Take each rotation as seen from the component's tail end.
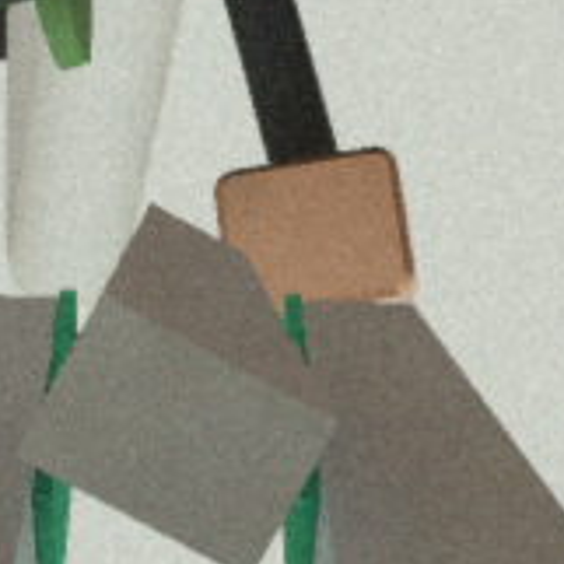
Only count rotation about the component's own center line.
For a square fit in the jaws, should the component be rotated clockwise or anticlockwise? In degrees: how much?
28° anticlockwise
